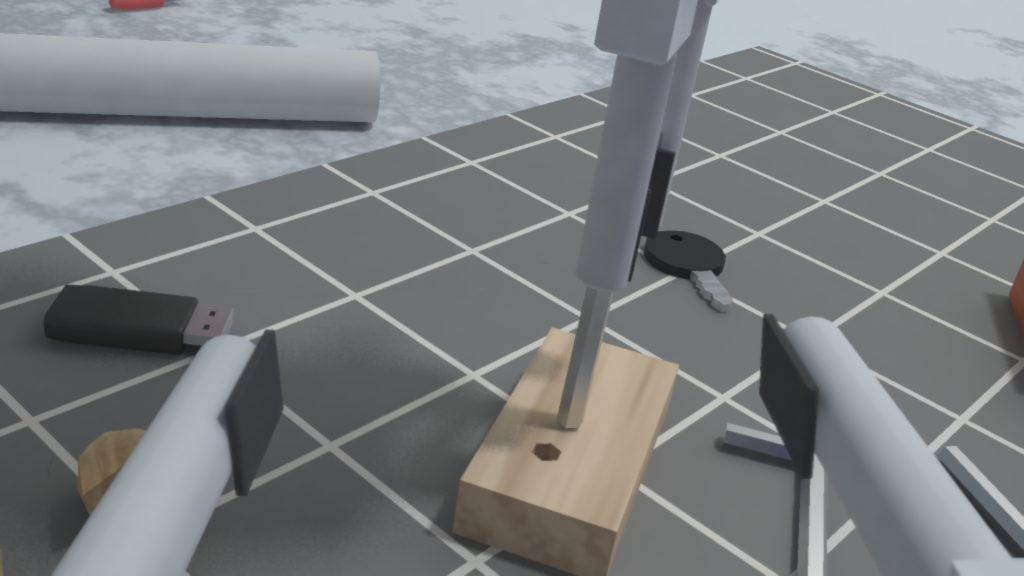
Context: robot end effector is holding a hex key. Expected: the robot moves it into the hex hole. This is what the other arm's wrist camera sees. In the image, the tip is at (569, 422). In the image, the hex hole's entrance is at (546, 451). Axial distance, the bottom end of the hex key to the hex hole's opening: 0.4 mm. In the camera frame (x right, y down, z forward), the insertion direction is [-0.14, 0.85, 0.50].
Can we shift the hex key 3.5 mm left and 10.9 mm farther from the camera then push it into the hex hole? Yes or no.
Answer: No. That move goes the wrong way. Tilt the hex key's tail end 6° closer to the camera, pivoting on its tip. Shift the hex key 3.5 mm left and 10.9 mm closer to the camera. Then push it straight in.

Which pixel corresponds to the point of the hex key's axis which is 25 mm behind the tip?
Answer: (593, 320)

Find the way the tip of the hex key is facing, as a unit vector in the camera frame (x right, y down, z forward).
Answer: [-0.18, 0.90, 0.41]

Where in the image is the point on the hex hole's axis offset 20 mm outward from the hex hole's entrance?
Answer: (561, 373)

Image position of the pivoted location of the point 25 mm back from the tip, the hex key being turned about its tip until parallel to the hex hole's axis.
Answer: (588, 326)

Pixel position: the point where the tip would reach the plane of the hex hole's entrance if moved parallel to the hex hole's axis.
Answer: (568, 424)

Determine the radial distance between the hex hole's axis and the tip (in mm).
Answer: 11.4 mm
